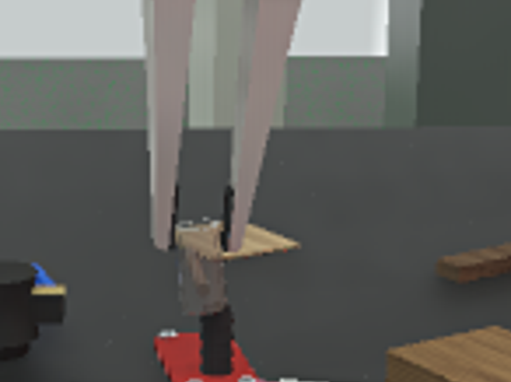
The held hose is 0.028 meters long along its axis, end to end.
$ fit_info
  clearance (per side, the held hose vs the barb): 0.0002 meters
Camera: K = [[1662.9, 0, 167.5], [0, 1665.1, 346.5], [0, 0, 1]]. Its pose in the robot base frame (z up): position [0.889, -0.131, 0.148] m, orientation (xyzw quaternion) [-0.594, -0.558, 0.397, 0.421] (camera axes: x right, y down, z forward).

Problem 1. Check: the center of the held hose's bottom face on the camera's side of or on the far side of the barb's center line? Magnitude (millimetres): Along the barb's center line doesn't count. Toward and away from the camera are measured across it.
Unclear from this view: somewhere between 11.0 mm to the camera's side and 5.0 mm to the far side. A closer look or another angle would help.
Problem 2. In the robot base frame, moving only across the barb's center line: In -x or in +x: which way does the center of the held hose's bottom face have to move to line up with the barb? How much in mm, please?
Unclear from this view: probably between 8.0 mm -x and 8.0 mm +x. I'd look again from closer, or from another side.
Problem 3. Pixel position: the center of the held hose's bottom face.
(204, 308)
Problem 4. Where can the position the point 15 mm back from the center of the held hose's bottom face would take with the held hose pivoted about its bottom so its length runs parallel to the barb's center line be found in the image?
(205, 265)
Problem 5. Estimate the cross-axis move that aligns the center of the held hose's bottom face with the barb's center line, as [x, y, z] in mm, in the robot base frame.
[-5.3, 4.5, 0.0]
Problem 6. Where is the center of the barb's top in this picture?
(216, 306)
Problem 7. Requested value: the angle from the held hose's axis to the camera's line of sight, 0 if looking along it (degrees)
74
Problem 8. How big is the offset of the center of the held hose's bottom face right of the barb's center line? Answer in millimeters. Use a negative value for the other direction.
-4.0
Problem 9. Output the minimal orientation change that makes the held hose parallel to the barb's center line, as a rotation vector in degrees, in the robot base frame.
[-6, 3, 0]
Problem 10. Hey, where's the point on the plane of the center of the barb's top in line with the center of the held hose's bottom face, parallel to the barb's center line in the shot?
(204, 311)
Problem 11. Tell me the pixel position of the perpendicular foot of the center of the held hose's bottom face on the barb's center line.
(216, 303)
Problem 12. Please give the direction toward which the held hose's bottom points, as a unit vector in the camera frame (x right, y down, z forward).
[0.10, 0.95, 0.29]
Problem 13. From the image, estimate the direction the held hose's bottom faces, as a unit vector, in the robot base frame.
[0.04, 0.10, -0.99]
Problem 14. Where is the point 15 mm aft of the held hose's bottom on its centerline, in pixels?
(200, 265)
